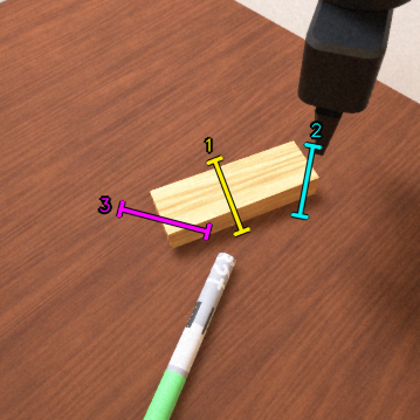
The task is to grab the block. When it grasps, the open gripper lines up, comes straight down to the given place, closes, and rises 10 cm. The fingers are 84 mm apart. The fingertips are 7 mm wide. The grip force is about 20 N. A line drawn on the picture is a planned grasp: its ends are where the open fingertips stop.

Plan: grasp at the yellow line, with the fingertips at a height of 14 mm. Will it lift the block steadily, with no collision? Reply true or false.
true
